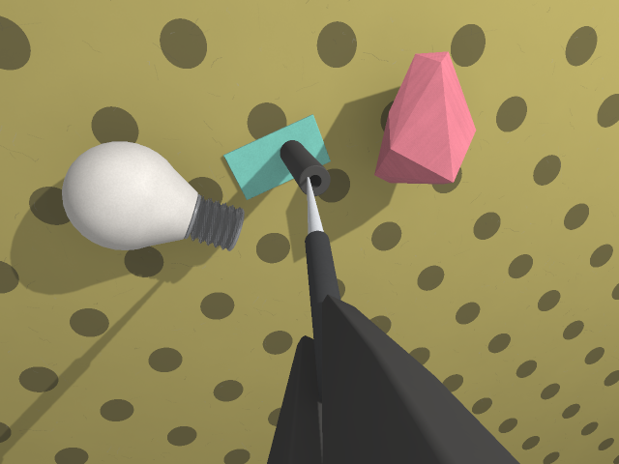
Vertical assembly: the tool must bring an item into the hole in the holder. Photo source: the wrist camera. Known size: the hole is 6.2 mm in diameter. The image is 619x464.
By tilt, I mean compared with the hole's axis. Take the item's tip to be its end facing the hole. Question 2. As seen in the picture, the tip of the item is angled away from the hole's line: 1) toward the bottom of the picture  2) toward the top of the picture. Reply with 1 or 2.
2

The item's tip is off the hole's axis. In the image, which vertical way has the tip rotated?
Up

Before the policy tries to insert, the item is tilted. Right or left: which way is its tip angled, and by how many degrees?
Right, 9 degrees

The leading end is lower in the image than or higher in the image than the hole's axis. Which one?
higher

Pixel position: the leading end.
(308, 178)

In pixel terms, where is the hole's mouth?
(315, 181)

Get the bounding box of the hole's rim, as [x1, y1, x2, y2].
[308, 174, 321, 187]

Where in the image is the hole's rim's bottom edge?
(314, 187)

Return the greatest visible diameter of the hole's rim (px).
14

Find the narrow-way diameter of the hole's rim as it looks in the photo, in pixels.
13

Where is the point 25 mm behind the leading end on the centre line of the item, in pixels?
(311, 203)

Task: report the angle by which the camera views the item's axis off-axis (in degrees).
24

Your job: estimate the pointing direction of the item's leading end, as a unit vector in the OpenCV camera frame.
[-0.06, -0.53, 0.85]

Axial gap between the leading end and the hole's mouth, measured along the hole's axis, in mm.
0.3 mm

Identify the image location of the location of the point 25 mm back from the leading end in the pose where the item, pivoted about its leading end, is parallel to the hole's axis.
(321, 196)

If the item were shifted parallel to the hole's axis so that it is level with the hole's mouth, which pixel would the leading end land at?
(307, 178)
